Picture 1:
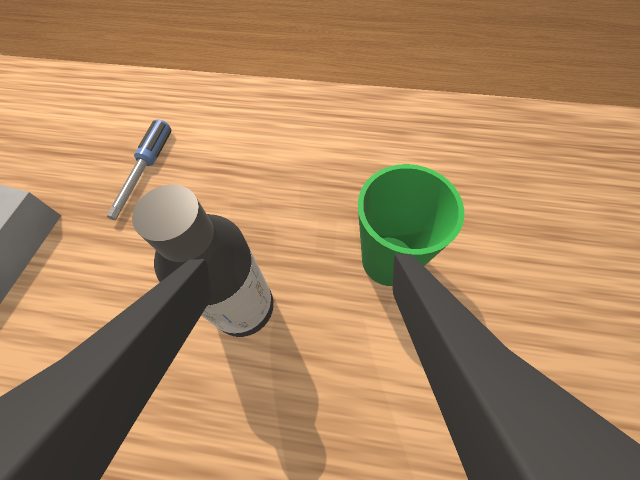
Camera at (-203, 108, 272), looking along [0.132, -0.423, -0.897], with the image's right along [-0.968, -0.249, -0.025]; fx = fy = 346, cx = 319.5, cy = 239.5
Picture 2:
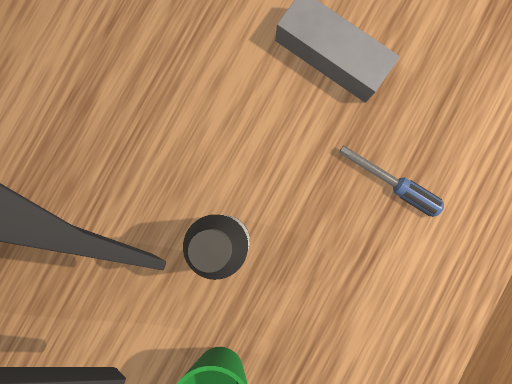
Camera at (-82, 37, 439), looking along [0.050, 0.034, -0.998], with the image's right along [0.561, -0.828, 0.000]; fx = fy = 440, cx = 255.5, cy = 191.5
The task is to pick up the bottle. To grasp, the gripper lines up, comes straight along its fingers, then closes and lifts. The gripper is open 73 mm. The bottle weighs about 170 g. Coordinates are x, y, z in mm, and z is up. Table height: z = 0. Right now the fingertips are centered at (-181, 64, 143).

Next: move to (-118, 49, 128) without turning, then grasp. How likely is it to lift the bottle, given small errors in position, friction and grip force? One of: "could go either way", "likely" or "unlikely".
likely
